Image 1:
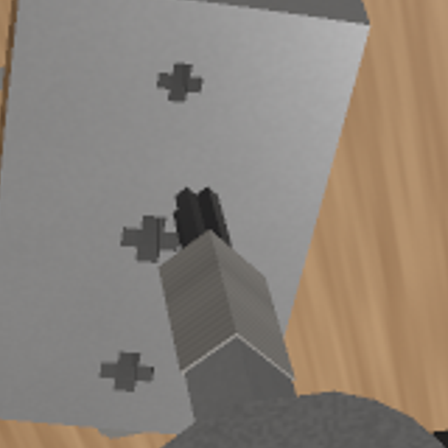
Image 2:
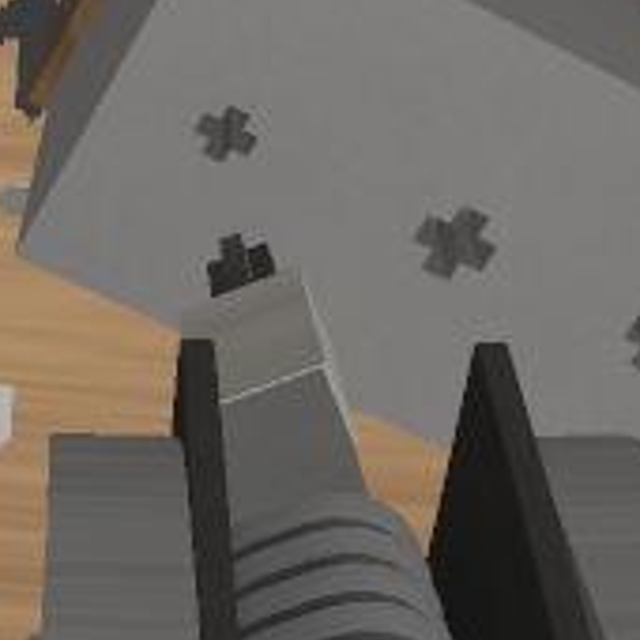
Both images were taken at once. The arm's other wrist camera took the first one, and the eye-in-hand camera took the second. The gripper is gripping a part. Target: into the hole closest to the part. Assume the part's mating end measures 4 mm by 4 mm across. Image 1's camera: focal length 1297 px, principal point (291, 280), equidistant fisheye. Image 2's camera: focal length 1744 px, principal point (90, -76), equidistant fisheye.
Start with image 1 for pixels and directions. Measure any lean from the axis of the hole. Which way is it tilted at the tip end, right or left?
left
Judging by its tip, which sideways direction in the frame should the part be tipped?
Right
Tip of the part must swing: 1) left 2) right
2
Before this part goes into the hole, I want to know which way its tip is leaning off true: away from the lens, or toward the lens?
Toward the lens
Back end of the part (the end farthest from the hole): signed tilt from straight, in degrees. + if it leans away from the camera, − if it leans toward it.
3°
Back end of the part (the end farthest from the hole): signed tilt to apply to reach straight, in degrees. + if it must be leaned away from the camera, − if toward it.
-3°
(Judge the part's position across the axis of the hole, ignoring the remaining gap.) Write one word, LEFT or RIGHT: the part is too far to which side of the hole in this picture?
RIGHT
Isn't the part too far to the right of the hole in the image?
Yes
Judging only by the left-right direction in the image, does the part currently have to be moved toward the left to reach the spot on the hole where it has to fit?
Yes
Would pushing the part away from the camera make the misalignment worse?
Yes
